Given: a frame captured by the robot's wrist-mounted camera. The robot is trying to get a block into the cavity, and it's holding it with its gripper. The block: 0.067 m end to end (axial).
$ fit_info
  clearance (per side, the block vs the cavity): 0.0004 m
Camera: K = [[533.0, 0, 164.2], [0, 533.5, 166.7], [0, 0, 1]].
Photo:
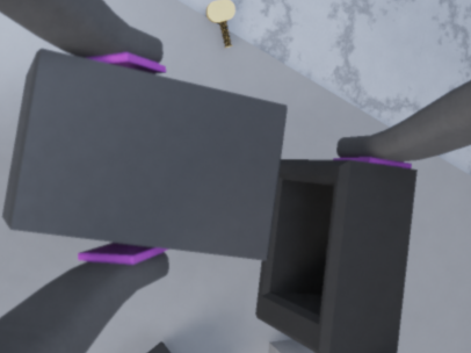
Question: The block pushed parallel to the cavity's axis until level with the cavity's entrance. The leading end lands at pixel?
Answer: [336, 192]
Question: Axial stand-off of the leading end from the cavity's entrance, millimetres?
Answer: 30 mm
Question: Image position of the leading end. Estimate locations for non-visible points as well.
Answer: [251, 182]
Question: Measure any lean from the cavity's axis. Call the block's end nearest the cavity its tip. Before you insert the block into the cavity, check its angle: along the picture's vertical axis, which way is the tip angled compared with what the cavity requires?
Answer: Down
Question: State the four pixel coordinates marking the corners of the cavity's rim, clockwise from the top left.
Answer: [277, 178], [330, 182], [315, 316], [264, 291]
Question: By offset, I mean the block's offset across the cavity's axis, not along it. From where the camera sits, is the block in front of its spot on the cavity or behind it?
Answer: in front
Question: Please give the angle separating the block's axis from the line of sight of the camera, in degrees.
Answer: 62.0 degrees
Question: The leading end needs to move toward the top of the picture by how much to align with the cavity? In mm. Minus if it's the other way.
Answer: -17
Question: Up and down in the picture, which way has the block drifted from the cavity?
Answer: Up
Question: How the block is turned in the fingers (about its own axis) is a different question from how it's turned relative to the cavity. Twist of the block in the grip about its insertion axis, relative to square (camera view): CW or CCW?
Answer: CCW
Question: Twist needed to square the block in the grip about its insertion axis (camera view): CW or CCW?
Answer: CW
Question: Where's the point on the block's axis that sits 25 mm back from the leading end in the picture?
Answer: [171, 168]
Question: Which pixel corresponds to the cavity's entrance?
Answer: [295, 241]
